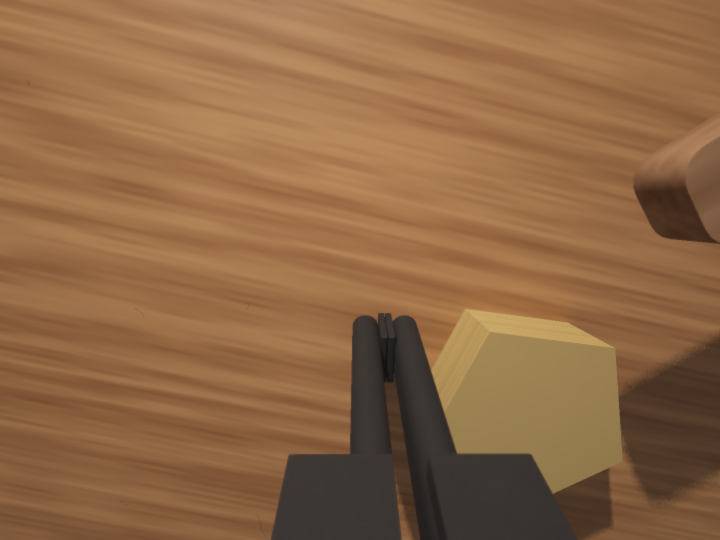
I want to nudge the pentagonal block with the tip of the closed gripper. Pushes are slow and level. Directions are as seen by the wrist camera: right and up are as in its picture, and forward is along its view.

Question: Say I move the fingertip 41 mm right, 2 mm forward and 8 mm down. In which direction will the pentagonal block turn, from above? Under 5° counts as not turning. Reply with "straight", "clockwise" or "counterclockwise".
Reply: clockwise
